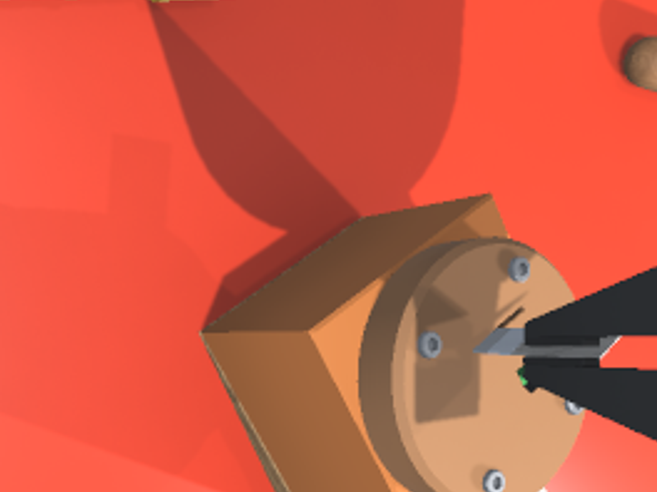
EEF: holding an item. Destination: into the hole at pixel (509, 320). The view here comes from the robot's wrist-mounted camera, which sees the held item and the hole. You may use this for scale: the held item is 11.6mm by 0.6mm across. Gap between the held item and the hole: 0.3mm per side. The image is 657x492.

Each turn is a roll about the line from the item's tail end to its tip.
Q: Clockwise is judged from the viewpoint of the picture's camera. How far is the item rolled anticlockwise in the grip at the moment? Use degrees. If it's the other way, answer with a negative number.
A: 29
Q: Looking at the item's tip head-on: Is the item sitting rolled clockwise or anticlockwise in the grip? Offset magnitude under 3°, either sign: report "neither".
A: Clockwise
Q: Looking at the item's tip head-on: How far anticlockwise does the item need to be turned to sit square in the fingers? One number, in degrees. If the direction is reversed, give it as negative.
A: 29
